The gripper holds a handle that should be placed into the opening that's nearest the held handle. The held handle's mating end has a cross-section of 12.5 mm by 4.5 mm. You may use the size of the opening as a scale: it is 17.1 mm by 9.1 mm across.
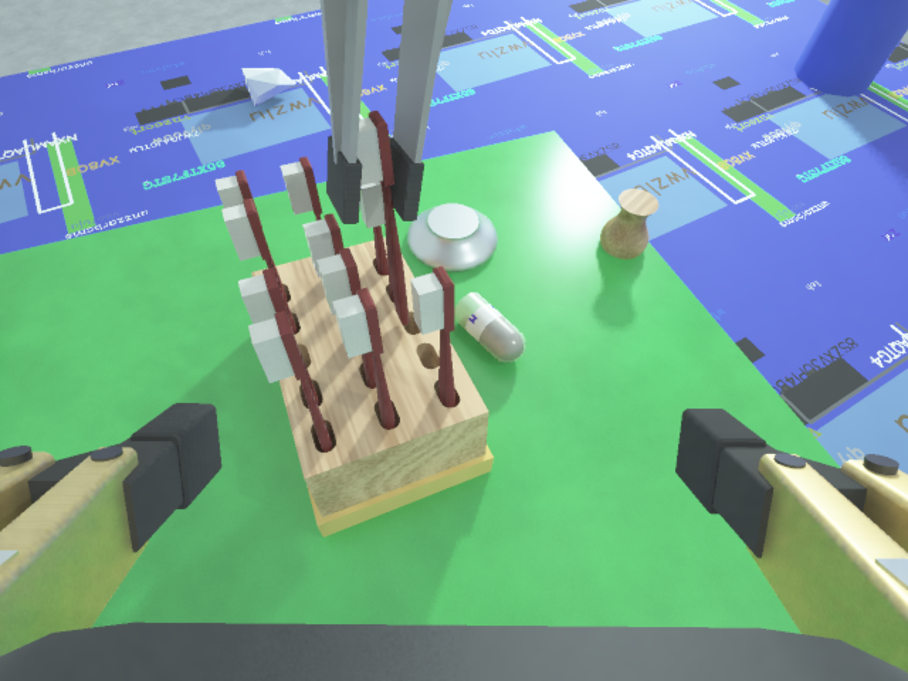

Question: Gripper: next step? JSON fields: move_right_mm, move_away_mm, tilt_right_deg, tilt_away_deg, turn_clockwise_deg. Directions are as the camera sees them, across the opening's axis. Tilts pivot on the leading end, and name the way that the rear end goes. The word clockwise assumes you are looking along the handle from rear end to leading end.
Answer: {"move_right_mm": 4.1, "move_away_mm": 0.6, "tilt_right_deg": 0, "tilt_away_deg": 0, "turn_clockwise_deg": 0}
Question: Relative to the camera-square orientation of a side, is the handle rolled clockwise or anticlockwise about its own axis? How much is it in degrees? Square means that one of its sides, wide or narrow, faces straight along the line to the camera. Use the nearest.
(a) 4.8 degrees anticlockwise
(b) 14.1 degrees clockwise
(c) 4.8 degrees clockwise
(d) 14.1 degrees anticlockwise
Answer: d
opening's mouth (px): (411, 322)
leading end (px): (403, 320)
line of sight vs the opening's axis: 43.3 degrees
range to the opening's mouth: 27.7 cm
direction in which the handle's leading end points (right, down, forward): [0.02, 0.66, 0.75]
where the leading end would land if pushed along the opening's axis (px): (403, 324)
